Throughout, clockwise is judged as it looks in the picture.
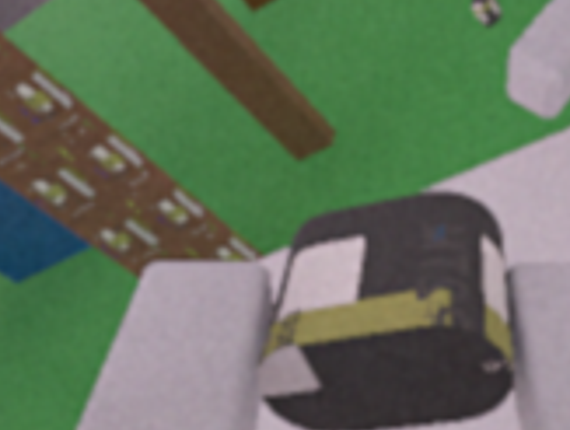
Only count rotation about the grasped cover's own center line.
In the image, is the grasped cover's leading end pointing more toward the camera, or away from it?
away
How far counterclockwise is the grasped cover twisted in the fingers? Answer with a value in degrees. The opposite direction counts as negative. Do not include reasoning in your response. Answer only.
18
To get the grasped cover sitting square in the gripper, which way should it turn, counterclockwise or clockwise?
clockwise
